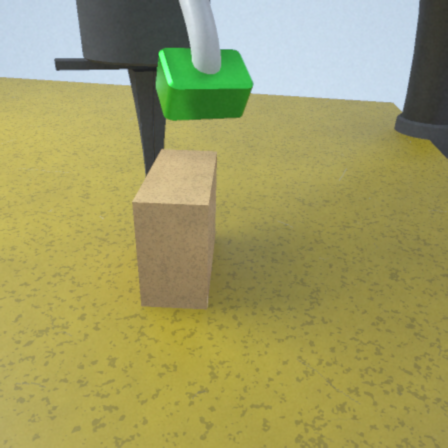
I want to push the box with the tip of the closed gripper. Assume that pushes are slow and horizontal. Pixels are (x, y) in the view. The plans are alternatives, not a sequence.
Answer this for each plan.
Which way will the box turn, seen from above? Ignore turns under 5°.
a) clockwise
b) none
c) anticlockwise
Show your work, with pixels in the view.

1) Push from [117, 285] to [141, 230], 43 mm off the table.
Center of mass: [182, 222]
Looking along the push, its line passes 18 mm left of the center of mass.
Pushing on the left turns it clockwise.
Answer: a

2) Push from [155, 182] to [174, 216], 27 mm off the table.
Center of mass: [182, 222]
The line of the push goes through the center of mass.
That leaves almost no lever to turn it.
Answer: b

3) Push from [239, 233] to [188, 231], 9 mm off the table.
Center of mass: [182, 222]
Looking along the push, its line passes 30 mm right of the center of mass.
Pushing on the right turns it counterclockwise.
Answer: c

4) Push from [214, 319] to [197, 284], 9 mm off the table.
Center of mass: [182, 222]
The line of the push goes through the center of mass.
That leaves almost no lever to turn it.
Answer: b

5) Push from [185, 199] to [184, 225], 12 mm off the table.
Center of mass: [182, 222]
Looking along the push, its line passes 1 mm left of the center of mass.
That leaves almost no lever to turn it.
Answer: b

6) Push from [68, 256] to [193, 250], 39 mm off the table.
Center of mass: [182, 222]
Looking along the push, its line passes 43 mm right of the center of mass.
Pushing on the right turns it counterclockwise.
Answer: c
